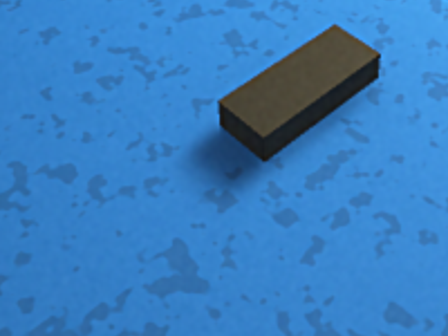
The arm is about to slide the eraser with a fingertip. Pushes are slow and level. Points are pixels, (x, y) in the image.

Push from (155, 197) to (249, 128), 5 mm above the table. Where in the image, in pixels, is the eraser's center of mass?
(302, 88)

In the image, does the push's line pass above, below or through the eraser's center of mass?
Through it

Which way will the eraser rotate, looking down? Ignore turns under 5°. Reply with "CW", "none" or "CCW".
none
